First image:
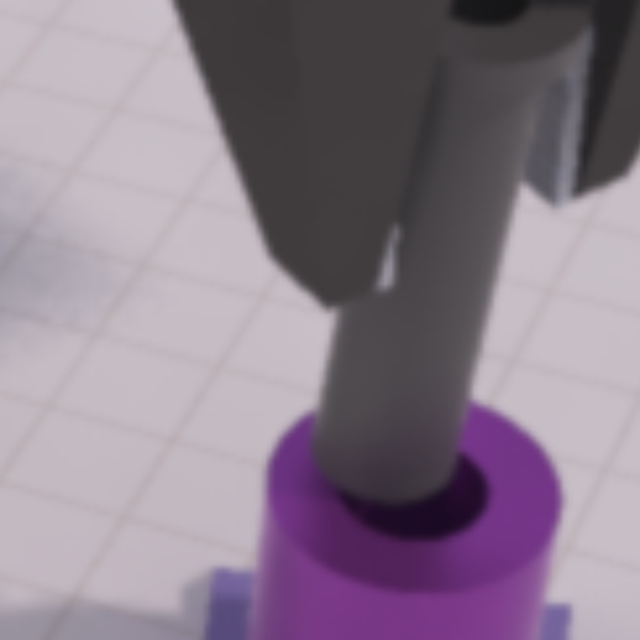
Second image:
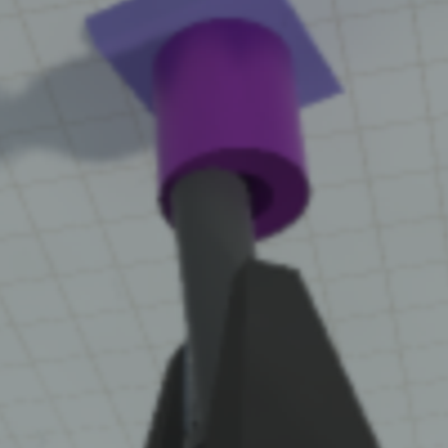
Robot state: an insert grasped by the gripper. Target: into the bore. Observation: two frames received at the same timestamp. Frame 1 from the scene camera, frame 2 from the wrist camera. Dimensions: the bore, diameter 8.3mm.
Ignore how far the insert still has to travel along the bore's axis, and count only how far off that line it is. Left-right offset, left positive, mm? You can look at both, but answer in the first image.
1.9 mm
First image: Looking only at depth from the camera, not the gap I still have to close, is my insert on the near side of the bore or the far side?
It's on the far side.
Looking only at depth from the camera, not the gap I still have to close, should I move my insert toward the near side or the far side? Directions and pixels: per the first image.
Toward the near side.
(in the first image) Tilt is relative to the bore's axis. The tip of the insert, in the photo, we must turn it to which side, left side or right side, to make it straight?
right
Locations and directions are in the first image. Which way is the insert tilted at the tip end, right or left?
Left
